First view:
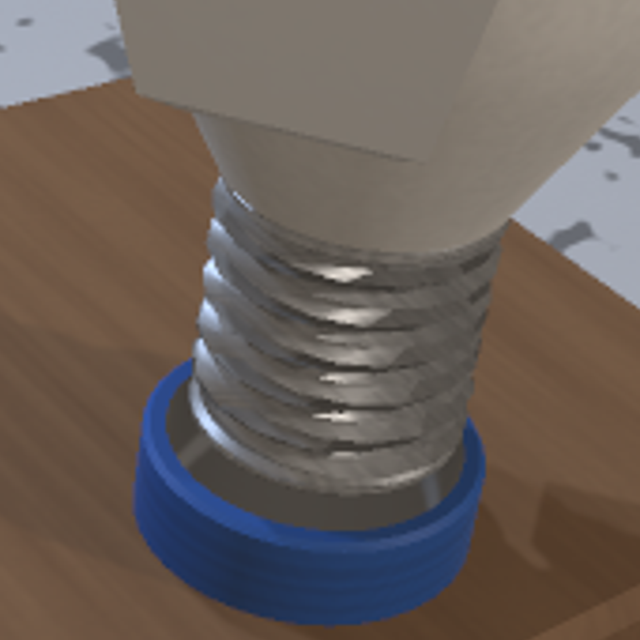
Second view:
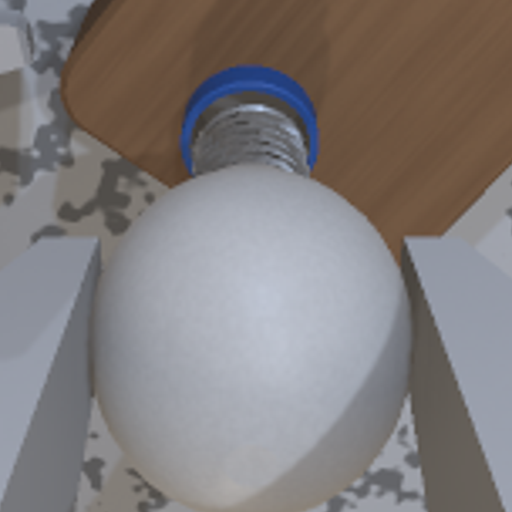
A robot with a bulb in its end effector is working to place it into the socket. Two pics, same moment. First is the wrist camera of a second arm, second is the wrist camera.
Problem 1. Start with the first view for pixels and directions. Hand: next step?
It's lined up and straight, so slide it straight in.
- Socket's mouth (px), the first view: (316, 433)
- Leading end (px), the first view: (324, 413)
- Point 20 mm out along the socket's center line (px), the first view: (366, 145)
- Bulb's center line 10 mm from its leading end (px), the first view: (349, 273)
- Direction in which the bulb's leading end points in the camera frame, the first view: [-0.15, 0.85, 0.50]
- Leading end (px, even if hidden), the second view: (251, 152)
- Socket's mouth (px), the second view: (249, 145)
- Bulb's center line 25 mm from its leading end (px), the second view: (251, 258)
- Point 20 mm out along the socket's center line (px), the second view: (249, 225)
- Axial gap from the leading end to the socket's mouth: 0.0014 m
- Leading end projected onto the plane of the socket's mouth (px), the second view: (251, 147)
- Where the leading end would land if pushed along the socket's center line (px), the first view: (321, 431)

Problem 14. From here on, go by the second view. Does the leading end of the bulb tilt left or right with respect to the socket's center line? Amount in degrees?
0 degrees
